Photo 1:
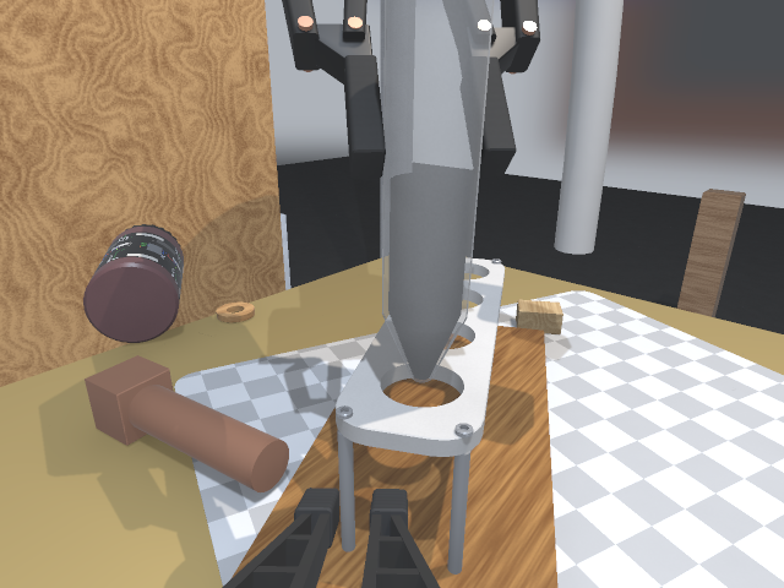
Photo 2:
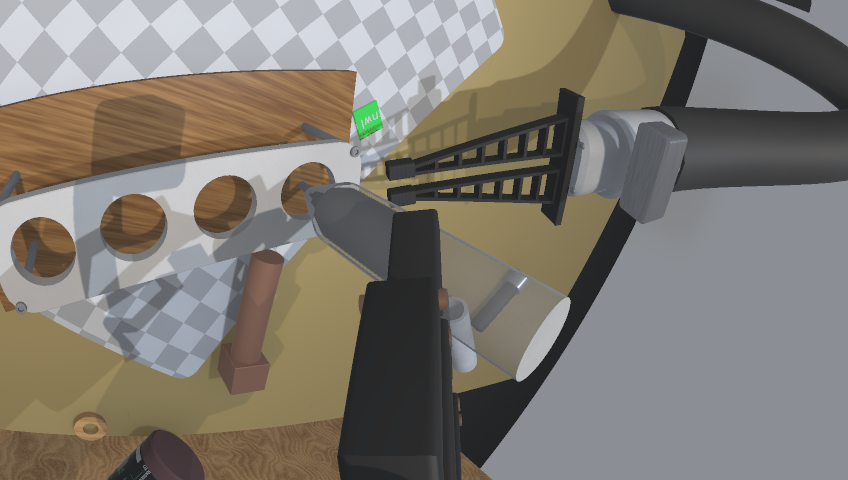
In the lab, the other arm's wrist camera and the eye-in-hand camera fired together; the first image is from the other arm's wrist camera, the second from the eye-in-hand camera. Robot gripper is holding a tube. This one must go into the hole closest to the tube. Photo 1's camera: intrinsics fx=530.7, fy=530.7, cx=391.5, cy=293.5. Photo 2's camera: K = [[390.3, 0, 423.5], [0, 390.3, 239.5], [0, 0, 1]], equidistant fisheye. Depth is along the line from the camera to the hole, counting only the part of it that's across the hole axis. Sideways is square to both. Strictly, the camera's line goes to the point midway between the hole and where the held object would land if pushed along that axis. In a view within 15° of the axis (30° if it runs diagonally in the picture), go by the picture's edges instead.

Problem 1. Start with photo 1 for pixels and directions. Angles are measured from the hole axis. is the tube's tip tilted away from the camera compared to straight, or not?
yes
